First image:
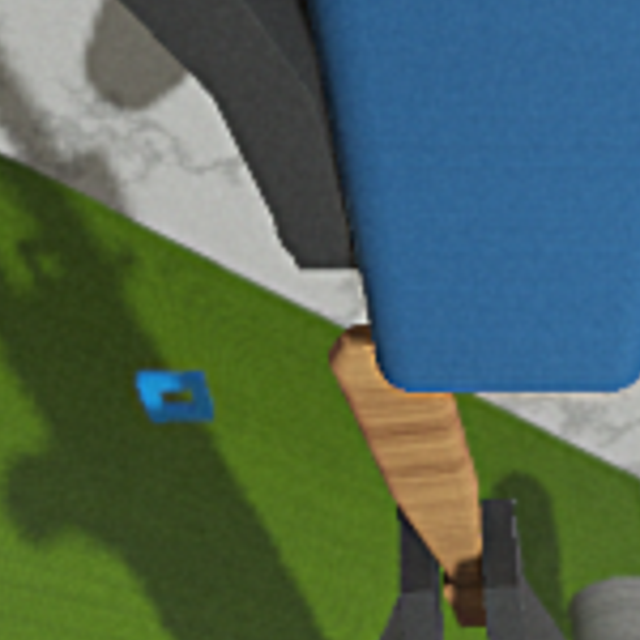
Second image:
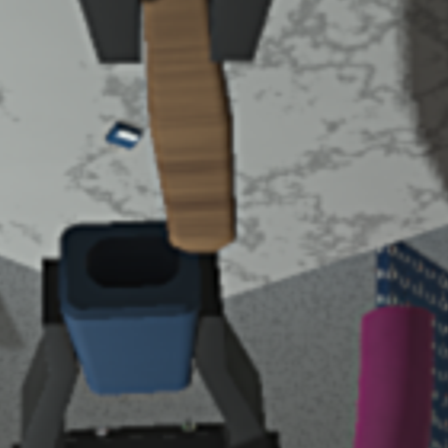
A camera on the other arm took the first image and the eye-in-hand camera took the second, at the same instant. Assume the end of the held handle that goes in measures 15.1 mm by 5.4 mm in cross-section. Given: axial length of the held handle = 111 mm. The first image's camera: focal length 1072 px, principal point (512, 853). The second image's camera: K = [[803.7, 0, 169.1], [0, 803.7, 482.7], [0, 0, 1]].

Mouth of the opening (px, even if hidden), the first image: (504, 307)
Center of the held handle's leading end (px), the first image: (376, 333)
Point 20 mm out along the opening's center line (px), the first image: (505, 404)
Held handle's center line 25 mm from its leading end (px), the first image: (412, 431)
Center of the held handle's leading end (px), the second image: (204, 244)
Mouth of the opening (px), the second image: (132, 261)
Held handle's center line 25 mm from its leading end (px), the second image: (197, 178)
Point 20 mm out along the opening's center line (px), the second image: (128, 219)
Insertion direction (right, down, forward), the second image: [0.00, 0.17, 0.99]
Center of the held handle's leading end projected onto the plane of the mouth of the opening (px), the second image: (203, 255)
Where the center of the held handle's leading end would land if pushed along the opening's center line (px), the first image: (370, 303)
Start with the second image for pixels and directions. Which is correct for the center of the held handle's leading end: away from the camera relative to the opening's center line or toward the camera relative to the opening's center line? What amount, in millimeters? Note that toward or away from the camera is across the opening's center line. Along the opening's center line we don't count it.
1.5 mm away
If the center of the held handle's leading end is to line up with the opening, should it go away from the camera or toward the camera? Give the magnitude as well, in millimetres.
1.5 mm toward
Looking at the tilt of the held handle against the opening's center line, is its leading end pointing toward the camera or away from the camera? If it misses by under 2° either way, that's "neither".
Toward
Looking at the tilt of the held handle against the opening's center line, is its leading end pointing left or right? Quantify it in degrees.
6° right
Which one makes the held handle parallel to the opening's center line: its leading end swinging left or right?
Left
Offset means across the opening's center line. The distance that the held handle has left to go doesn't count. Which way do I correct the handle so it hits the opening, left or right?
left
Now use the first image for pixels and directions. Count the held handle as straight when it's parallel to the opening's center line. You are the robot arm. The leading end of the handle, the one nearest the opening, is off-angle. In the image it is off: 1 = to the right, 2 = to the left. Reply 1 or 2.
2
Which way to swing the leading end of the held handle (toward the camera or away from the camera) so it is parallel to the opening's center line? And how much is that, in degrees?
4° away
